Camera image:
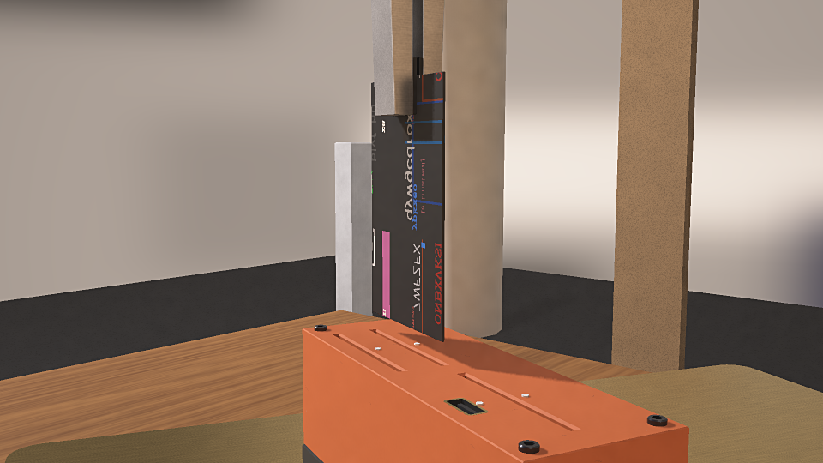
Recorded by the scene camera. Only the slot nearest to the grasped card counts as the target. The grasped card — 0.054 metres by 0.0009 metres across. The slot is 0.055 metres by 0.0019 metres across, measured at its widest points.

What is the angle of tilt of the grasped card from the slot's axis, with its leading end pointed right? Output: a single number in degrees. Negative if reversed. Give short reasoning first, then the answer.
Leading end at (405, 325)
50 mm back along its center line: (405, 183)
If it were straight, that would be at (405, 183)
The difference has a component of 0.4 px left
At about 2.9 px/mm, that's 0.4 / 2.9 = 0.1 mm
Its top leans asin(0.1 / 50) = 0° that way
Answer: 0
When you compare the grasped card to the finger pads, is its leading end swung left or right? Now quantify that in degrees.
0°
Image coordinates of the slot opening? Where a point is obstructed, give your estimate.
(405, 345)
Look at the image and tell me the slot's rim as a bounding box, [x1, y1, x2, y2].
[371, 329, 445, 364]
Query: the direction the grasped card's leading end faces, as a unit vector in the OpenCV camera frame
[0.00, 0.99, 0.11]
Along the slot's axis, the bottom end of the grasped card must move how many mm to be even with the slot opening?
7.2 mm
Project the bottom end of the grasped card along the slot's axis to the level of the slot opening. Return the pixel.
(405, 345)
